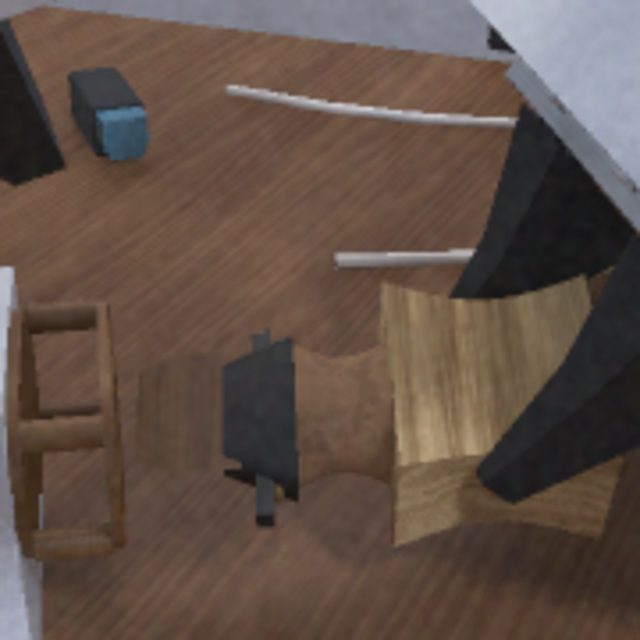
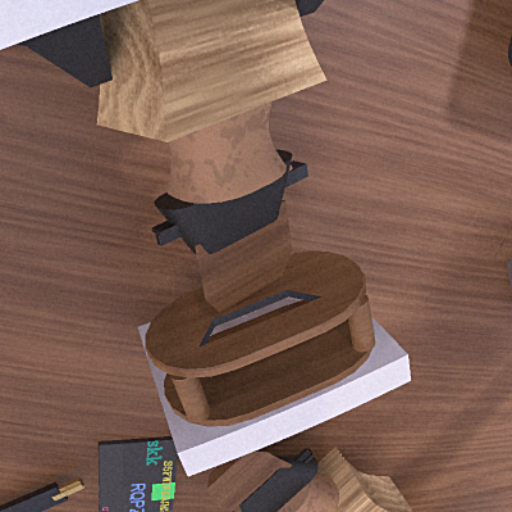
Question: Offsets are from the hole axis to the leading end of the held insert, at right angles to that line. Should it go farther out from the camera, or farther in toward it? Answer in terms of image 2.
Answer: Farther in toward the camera, 4.1 mm.
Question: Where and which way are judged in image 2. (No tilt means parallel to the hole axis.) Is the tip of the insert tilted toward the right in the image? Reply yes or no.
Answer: no
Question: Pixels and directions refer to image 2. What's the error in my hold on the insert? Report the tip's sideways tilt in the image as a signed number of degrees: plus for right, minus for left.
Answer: -6°
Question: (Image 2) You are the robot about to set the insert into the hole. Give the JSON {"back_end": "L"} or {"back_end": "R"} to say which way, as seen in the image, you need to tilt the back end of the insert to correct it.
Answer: {"back_end": "L"}
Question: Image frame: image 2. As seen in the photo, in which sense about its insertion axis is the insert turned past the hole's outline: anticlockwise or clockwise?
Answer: anticlockwise
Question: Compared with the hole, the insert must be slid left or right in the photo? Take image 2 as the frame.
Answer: Right
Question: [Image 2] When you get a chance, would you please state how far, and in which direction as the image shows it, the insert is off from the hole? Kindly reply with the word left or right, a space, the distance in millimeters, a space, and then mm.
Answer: left 0.7 mm
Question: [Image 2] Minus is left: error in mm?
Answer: -0.7 mm
